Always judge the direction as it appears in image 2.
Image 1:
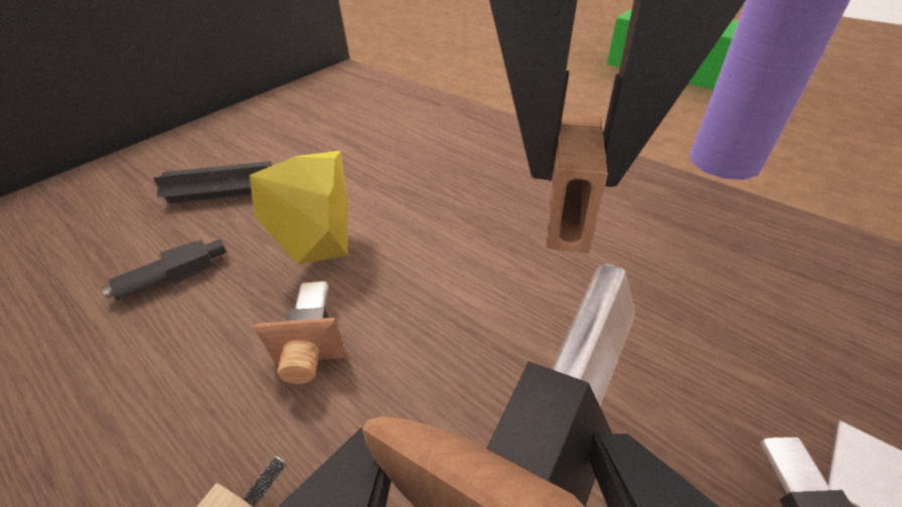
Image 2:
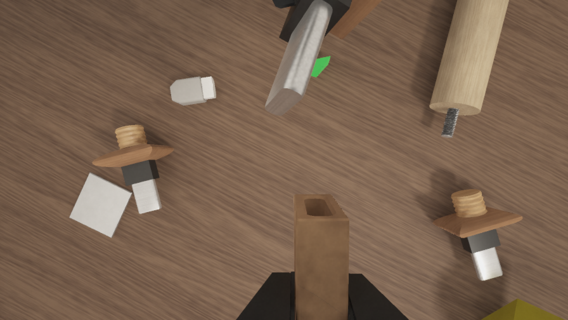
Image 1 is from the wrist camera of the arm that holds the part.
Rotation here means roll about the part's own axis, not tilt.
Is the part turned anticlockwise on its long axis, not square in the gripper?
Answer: no
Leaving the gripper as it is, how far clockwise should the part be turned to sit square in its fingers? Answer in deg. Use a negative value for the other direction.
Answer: -27
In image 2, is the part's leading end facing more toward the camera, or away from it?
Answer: toward
